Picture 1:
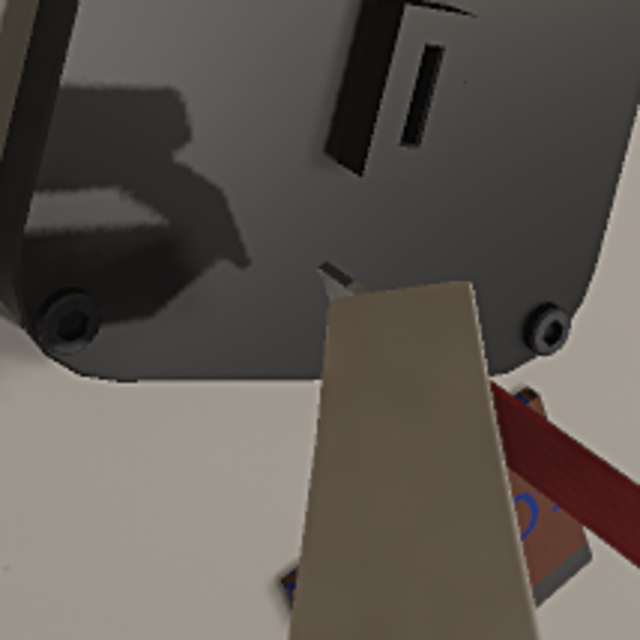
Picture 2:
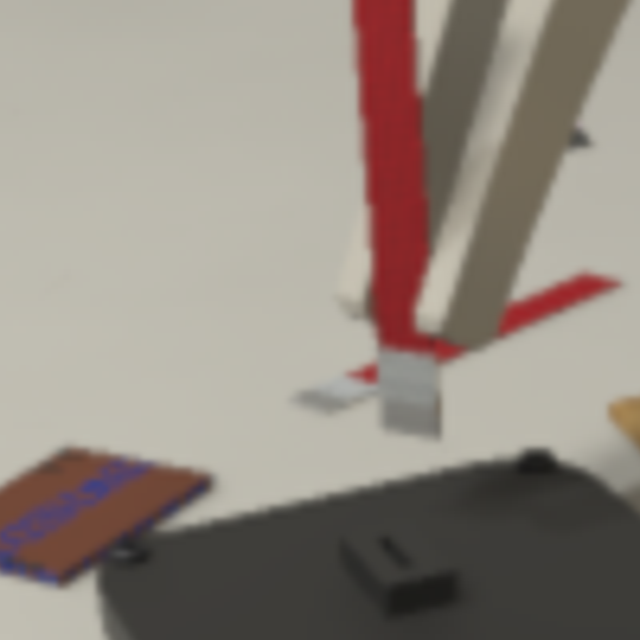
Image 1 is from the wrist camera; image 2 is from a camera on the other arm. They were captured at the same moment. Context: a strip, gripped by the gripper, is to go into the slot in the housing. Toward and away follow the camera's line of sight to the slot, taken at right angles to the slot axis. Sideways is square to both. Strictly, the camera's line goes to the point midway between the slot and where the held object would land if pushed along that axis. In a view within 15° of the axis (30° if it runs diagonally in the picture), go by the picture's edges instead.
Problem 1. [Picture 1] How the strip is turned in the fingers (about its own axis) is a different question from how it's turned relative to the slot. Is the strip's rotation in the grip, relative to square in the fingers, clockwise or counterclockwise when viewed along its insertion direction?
Counterclockwise
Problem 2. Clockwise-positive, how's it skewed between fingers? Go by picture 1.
-8°
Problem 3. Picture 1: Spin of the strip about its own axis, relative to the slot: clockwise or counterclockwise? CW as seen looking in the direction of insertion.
counterclockwise
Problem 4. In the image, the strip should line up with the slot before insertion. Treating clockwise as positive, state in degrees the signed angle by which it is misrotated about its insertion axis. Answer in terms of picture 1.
-36°
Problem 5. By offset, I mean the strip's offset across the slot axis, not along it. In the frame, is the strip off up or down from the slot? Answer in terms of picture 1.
down
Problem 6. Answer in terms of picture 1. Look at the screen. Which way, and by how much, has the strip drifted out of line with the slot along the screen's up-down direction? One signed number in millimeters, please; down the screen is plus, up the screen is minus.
+18 mm
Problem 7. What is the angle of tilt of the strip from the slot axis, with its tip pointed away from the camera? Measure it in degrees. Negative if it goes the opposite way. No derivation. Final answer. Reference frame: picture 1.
0
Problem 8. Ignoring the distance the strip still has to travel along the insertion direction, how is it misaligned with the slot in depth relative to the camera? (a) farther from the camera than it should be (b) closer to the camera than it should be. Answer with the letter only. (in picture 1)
b
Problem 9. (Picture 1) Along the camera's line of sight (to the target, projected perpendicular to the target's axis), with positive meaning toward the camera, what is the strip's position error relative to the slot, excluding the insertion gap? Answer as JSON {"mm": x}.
{"mm": 2}
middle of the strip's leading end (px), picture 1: x=336, y=303
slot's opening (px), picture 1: x=422, y=96
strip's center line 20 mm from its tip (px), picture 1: x=494, y=420
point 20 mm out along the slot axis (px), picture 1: x=580, y=172
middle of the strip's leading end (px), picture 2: x=412, y=433
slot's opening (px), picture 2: x=396, y=551
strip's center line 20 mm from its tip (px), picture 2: x=400, y=266
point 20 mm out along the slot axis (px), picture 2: x=384, y=381
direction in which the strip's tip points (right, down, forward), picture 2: [0.10, 0.86, 0.49]
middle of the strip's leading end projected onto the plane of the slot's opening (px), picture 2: x=415, y=483
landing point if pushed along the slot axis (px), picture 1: x=295, y=272
